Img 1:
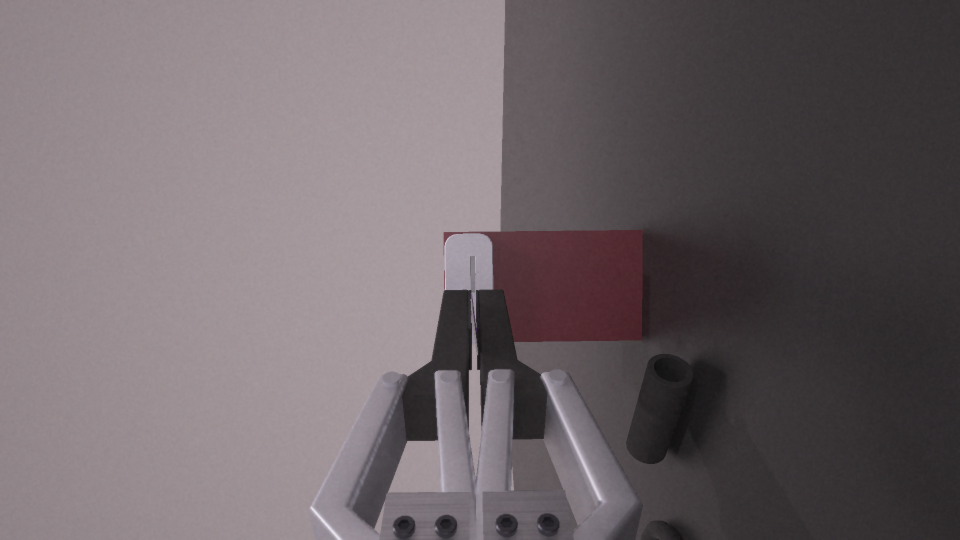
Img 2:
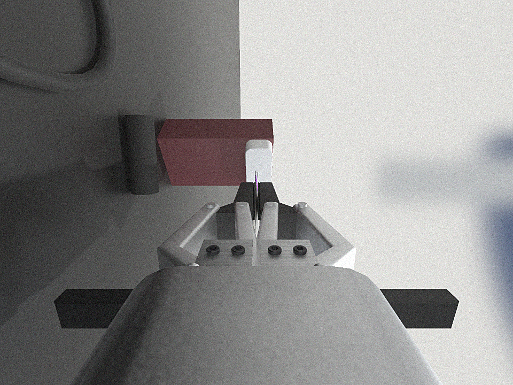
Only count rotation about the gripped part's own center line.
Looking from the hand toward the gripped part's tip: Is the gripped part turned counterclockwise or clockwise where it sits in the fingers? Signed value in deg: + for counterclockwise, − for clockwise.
6.3
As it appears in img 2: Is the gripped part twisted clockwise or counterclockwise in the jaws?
Counterclockwise
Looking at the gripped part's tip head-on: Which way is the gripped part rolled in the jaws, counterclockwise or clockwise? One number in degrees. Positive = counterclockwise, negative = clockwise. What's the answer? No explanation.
-6.3
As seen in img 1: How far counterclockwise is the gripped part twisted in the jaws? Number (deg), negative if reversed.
6.3
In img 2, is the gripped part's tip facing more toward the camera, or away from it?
Away
